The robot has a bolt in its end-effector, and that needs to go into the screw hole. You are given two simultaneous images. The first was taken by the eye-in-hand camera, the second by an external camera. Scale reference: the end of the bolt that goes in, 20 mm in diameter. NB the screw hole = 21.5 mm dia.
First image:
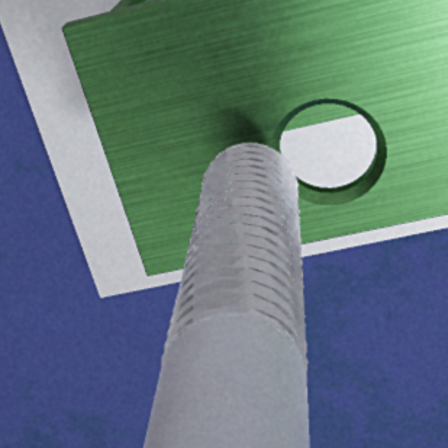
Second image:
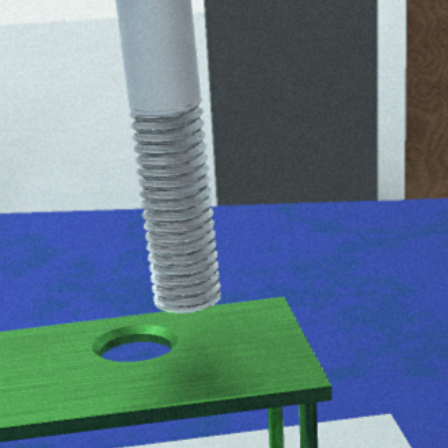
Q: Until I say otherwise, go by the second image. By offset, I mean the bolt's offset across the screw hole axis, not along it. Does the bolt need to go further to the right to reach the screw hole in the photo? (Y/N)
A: N
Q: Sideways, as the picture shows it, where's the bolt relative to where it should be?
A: Too far right
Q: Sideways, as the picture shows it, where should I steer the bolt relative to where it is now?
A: Further left
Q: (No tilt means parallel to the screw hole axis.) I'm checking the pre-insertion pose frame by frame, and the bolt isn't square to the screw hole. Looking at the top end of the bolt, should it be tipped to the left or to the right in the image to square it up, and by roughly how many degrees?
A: To the right, about 2°
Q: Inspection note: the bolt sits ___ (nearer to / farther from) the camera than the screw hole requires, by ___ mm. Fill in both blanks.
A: Nearer to, 1.2 mm
